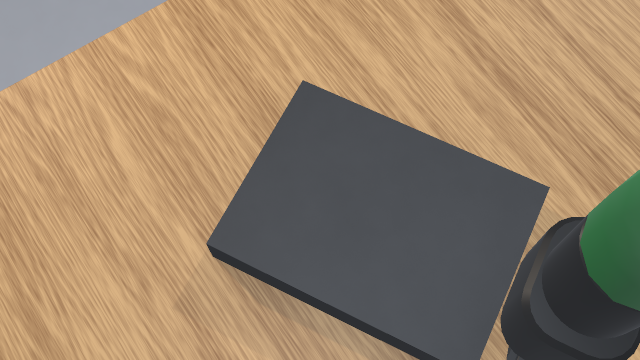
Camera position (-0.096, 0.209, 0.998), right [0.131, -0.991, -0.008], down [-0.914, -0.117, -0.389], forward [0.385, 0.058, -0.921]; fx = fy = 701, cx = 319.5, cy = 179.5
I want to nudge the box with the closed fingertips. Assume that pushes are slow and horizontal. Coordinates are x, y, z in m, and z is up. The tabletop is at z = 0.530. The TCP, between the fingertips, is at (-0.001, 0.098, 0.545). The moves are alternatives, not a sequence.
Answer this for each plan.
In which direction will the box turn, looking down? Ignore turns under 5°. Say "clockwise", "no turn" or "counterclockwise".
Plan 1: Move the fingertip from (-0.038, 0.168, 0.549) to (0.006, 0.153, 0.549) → counterclockwise
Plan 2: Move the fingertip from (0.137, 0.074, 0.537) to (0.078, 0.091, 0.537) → clockwise
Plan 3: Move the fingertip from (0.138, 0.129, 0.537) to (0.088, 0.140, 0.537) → clockwise
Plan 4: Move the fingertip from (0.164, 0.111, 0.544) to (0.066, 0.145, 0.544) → clockwise
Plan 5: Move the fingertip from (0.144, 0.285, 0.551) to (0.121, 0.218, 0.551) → clockwise
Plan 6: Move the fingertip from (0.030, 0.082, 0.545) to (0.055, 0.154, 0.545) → no turn
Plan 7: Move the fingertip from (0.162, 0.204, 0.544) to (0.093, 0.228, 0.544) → counterclockwise
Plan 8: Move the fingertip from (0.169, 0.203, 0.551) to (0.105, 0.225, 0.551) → counterclockwise
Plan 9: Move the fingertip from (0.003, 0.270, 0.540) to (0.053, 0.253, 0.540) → clockwise
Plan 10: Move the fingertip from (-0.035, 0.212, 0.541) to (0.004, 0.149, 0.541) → counterclockwise
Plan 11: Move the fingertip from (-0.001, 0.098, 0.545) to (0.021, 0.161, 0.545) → clockwise
